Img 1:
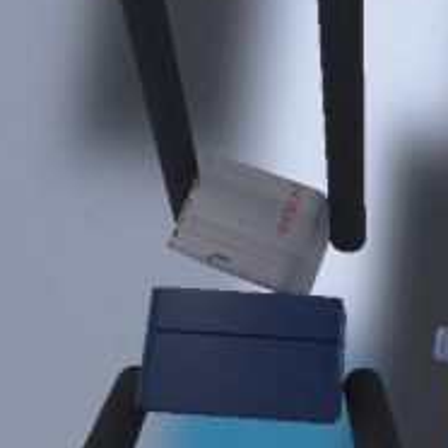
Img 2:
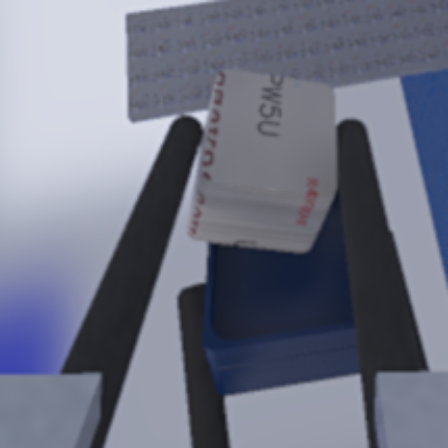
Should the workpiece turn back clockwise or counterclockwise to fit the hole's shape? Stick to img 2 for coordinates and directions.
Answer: counterclockwise
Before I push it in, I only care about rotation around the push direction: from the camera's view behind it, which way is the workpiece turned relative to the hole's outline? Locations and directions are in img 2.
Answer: Clockwise
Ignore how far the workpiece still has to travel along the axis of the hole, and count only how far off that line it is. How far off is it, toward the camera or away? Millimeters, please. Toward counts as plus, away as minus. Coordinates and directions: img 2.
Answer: -16 mm
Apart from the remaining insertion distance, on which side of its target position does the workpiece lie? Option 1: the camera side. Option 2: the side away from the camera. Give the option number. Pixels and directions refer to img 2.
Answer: 2
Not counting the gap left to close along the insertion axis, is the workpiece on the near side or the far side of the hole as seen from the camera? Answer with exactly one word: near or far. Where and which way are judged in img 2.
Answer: far
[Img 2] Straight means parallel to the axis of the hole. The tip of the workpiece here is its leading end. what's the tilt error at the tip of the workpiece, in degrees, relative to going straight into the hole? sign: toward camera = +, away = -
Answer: -4.9°
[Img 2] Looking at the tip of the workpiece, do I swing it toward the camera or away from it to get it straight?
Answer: Toward
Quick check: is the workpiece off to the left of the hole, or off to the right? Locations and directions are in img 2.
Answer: It's off to the left.
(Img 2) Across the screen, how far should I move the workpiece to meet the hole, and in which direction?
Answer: 6 mm to the right
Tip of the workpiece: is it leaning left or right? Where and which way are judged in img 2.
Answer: Left.
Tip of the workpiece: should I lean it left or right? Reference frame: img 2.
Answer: Right.
